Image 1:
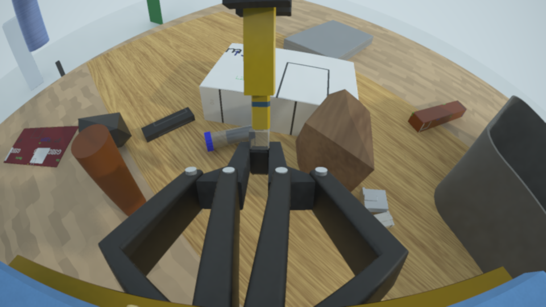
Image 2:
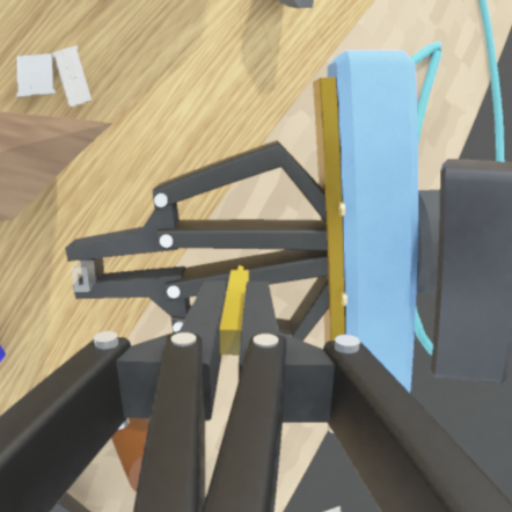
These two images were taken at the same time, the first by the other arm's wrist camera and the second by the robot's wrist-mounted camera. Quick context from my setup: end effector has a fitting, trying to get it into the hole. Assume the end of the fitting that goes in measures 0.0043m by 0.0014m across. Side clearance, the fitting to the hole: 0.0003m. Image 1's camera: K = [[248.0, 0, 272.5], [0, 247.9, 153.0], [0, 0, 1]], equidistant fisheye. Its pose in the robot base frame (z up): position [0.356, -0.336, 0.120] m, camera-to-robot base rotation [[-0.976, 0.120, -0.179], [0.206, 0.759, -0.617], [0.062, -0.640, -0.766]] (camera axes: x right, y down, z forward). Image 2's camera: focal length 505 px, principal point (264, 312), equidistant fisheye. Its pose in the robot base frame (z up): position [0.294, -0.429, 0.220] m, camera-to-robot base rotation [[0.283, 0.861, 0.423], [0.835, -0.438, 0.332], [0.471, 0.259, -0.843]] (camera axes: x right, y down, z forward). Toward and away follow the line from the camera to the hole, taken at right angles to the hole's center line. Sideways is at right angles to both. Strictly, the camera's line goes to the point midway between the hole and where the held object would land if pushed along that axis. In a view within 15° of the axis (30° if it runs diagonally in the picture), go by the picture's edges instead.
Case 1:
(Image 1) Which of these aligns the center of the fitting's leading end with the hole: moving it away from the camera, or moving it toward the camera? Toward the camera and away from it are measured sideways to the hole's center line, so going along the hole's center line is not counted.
away

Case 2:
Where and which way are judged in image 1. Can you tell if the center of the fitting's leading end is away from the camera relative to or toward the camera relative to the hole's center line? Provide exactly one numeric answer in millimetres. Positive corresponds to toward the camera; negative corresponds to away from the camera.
60.5

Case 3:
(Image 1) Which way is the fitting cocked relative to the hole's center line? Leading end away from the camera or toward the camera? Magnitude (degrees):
toward, 2°
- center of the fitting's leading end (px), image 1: (260, 128)
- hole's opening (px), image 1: (259, 129)
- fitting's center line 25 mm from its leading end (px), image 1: (260, 19)
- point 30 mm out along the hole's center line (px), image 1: (257, 68)
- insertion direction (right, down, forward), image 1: [0.00, 0.92, 0.40]
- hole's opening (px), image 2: (80, 279)
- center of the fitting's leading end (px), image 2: (240, 272)
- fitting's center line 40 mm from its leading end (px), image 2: (233, 325)
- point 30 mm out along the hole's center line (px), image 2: (53, 312)
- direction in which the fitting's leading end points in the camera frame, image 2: [0.00, -0.39, 0.92]
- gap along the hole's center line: 20.2 mm
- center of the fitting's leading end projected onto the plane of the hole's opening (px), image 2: (241, 253)
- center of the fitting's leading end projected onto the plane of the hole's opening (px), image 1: (262, 201)
